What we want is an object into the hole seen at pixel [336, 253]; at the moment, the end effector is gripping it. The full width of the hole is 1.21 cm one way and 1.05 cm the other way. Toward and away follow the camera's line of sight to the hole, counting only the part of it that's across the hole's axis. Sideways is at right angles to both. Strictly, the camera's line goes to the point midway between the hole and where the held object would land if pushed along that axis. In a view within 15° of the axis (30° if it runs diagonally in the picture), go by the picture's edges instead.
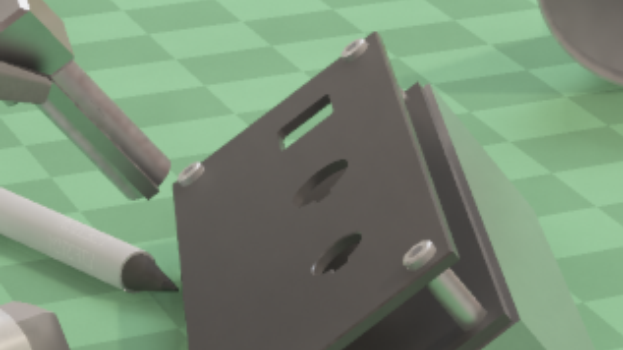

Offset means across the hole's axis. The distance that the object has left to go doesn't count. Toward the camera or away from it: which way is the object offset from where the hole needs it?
Away

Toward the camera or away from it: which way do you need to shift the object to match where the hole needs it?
Toward

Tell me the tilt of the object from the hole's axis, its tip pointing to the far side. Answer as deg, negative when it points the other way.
+12.2

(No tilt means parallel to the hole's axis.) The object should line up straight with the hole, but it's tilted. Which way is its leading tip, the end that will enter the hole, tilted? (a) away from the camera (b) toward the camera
a

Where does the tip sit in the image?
(148, 178)

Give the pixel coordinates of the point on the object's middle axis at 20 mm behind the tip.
(77, 106)

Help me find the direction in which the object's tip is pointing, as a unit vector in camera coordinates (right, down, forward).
[0.48, 0.67, 0.56]

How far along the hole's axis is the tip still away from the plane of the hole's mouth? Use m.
0.0253 m

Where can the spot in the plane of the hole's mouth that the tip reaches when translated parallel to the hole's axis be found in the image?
(236, 278)

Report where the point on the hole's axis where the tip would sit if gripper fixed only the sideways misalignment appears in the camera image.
(246, 148)
